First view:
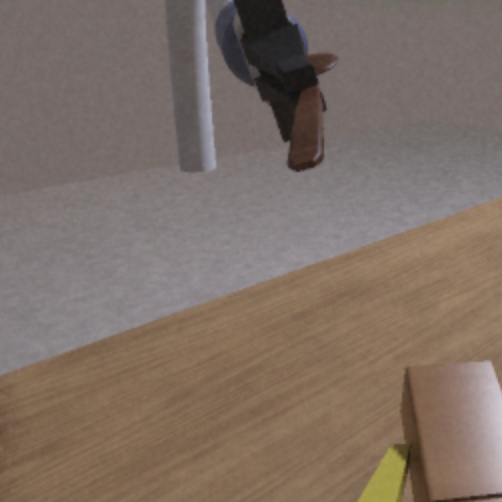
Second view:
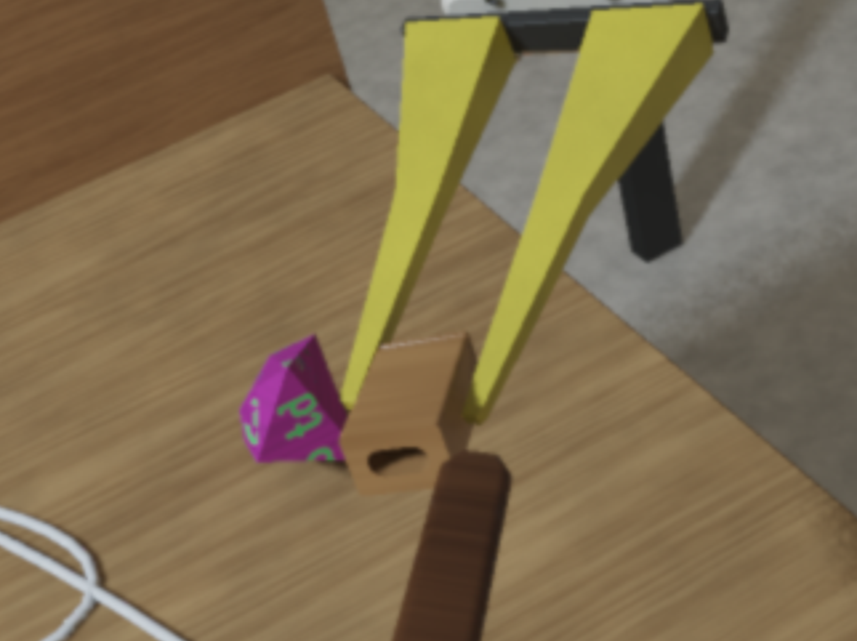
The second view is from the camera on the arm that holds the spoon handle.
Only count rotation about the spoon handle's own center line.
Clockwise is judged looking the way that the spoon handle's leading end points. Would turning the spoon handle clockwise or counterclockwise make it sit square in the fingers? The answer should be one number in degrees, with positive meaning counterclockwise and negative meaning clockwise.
0
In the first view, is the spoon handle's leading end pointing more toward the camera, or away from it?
toward
